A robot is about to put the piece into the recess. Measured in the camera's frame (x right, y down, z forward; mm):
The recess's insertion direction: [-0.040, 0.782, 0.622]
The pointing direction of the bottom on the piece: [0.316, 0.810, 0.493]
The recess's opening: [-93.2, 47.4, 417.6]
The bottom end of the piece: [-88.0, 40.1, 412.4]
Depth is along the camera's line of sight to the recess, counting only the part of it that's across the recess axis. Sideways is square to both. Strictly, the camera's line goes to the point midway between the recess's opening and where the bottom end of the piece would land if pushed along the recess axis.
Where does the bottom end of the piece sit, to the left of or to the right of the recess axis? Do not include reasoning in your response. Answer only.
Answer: right
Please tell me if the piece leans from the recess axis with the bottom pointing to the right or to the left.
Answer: right
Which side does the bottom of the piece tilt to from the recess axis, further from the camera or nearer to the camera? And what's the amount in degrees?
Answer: 12° nearer
